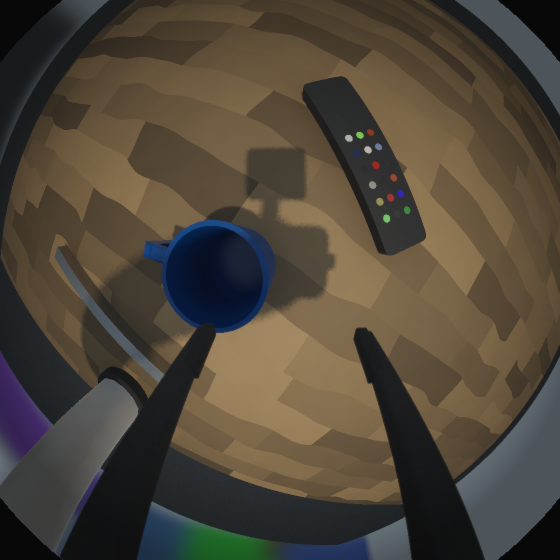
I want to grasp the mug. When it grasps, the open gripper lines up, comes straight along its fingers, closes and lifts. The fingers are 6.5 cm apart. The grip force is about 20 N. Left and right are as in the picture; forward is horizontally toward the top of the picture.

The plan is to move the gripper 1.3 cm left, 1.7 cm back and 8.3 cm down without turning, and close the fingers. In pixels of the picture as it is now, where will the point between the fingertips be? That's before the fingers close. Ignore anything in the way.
(270, 310)

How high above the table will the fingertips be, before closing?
2.9 cm

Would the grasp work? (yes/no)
no

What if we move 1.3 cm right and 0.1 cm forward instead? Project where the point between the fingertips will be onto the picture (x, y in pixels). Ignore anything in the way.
(312, 331)

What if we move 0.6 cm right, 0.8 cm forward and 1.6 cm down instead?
(296, 305)

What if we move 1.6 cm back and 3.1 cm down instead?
(285, 336)

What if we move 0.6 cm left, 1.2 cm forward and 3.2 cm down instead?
(275, 292)

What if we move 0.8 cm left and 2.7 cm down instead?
(270, 314)

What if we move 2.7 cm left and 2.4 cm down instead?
(236, 314)

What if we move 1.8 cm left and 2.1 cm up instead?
(234, 354)

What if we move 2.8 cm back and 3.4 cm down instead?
(285, 351)
